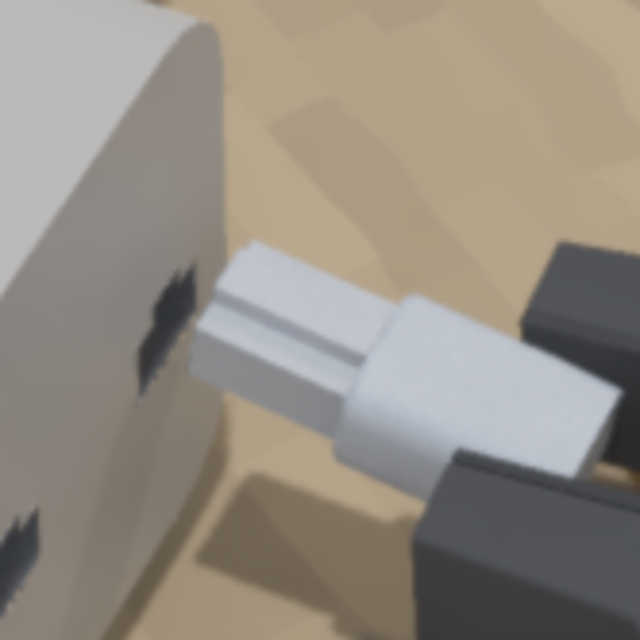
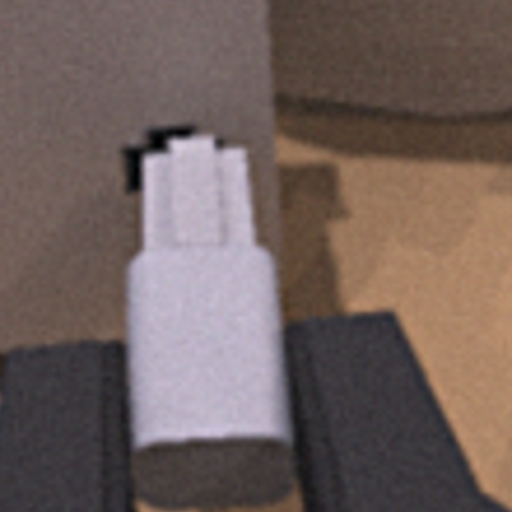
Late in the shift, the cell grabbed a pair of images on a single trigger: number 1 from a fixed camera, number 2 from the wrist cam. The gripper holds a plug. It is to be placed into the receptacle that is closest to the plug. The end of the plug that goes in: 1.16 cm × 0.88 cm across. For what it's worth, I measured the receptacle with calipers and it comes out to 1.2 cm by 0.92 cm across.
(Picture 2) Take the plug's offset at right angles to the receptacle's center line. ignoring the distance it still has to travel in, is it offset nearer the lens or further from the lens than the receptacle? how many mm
nearer the lens, 2.5 mm

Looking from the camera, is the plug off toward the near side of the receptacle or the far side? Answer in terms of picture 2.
Near side

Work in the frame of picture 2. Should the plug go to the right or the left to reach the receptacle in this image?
The left

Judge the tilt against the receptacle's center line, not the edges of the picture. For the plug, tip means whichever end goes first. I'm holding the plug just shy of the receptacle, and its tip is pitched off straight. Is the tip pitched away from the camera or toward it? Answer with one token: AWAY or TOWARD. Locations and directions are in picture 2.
TOWARD
